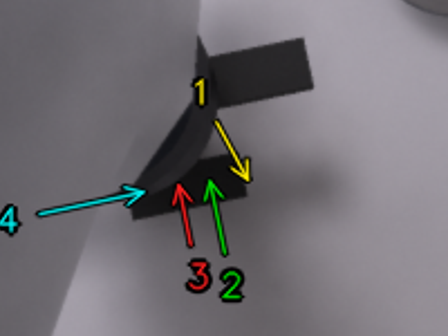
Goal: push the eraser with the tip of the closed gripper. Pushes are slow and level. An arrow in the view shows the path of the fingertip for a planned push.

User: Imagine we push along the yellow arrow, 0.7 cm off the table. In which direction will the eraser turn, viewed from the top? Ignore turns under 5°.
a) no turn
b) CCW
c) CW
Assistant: c
